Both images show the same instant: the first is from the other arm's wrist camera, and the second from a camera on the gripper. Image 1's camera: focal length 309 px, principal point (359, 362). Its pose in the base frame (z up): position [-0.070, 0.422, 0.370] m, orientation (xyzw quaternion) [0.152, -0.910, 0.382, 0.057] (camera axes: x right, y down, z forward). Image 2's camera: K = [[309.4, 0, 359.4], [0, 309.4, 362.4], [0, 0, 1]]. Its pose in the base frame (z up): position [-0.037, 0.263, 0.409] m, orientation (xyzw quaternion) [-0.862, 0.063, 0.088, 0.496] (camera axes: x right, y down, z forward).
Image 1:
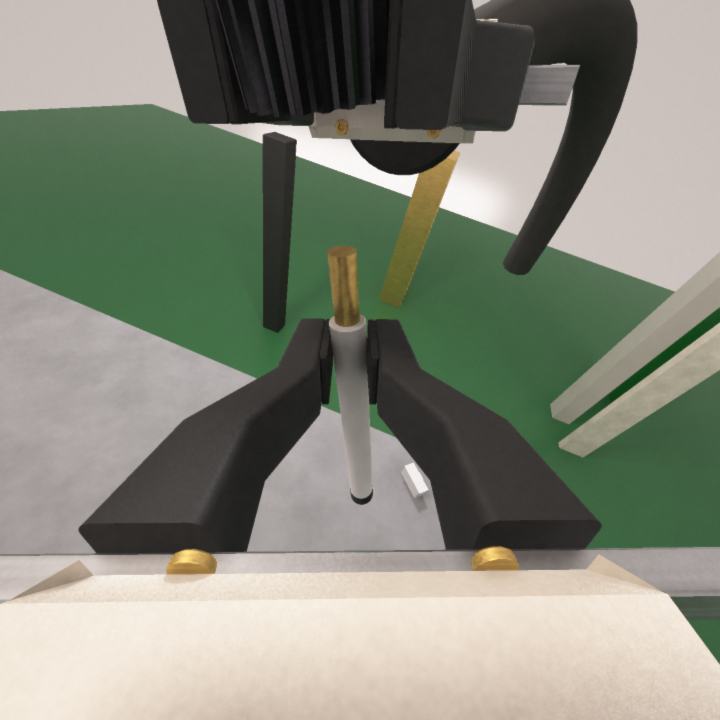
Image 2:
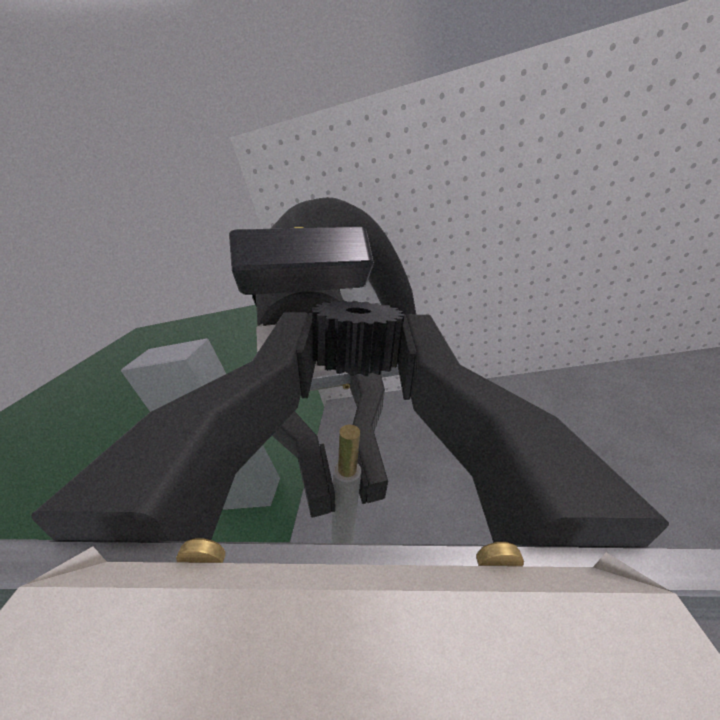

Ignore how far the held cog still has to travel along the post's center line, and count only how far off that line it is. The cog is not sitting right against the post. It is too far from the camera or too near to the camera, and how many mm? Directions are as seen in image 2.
Too far from the camera, by 3.3 mm.
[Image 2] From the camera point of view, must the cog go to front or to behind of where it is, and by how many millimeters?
To front, 3.3 mm
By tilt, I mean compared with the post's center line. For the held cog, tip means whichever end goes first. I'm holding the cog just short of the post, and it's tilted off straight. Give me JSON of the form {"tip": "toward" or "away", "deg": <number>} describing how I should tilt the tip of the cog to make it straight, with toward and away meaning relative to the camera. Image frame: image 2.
{"tip": "away", "deg": 9}
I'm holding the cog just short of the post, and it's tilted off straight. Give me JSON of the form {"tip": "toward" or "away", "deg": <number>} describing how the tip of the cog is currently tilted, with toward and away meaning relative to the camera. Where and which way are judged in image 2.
{"tip": "toward", "deg": 9}
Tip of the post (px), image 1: (341, 251)
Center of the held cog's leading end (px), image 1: (321, 97)
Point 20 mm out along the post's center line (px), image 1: (334, 157)
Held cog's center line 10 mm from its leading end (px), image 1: (311, 17)
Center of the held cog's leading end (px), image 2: (355, 357)
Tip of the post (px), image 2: (349, 431)
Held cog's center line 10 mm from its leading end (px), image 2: (357, 327)
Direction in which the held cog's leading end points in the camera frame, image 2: [-0.06, 0.92, 0.39]
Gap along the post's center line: 29.8 mm
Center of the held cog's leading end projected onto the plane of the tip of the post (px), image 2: (350, 425)
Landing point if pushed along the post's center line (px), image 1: (336, 255)
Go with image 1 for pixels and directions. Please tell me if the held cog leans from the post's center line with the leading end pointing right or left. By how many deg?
3° right
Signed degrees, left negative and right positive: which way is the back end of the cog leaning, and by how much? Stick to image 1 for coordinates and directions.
-3°
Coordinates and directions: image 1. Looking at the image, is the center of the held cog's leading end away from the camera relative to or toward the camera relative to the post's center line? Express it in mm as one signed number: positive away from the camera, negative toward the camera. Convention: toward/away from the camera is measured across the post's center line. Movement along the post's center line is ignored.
-3.0
